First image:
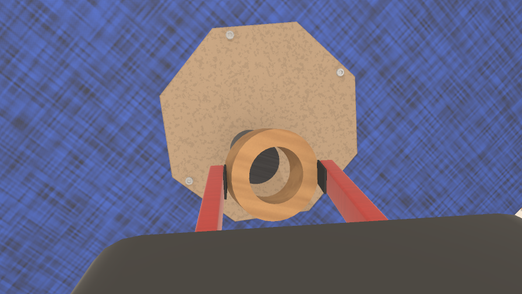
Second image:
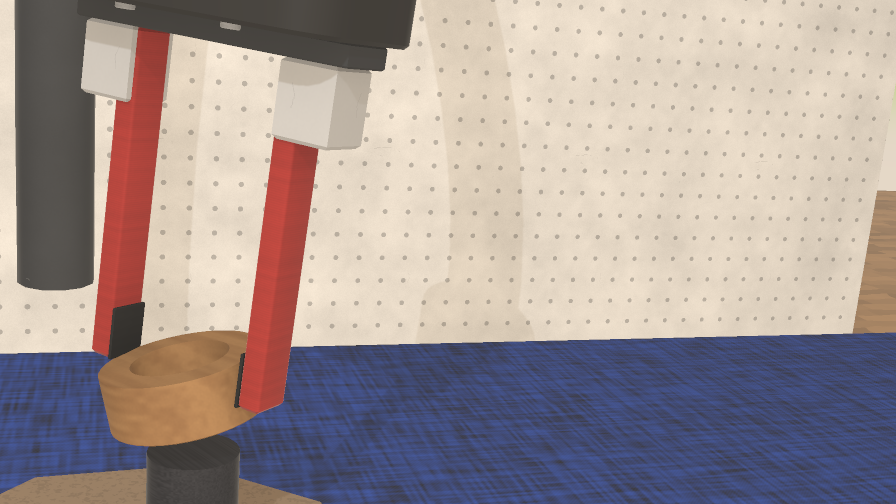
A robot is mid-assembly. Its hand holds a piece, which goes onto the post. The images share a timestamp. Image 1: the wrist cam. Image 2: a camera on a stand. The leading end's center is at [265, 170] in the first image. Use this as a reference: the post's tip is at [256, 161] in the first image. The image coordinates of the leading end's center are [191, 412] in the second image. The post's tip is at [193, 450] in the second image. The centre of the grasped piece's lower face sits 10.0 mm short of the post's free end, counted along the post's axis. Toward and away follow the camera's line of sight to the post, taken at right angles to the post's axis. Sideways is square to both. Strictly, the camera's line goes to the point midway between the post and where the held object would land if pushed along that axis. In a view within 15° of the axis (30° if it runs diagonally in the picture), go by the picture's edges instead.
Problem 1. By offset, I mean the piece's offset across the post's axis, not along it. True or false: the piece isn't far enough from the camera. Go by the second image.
False

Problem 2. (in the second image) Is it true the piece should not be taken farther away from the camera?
Yes

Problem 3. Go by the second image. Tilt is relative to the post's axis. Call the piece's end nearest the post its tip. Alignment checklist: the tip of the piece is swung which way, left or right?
right

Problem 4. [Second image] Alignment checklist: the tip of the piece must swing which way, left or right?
left

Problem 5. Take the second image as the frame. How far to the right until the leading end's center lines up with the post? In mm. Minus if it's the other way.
1

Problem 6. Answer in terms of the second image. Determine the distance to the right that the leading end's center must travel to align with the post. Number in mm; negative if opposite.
1

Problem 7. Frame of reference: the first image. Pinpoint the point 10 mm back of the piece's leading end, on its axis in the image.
[272, 173]

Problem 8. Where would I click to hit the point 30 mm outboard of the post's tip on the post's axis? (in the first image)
[265, 177]

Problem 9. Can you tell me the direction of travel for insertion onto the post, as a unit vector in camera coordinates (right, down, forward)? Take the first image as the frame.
[-0.14, -0.20, 0.97]

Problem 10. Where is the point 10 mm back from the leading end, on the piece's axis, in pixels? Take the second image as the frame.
[184, 379]

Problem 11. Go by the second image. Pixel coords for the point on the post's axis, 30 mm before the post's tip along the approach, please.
[196, 350]

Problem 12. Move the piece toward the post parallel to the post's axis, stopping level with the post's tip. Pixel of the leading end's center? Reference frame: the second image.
[190, 444]

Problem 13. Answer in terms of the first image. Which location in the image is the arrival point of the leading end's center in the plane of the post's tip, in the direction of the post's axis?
[262, 165]

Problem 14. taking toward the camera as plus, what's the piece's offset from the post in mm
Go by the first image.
-4 mm

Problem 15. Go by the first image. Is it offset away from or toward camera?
Away

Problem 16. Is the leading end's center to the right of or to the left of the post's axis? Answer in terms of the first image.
right

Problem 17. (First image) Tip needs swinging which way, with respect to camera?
Toward the camera.

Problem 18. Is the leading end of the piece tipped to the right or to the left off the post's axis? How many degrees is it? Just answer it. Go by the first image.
12° left

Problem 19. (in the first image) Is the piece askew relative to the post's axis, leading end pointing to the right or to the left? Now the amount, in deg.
12° left
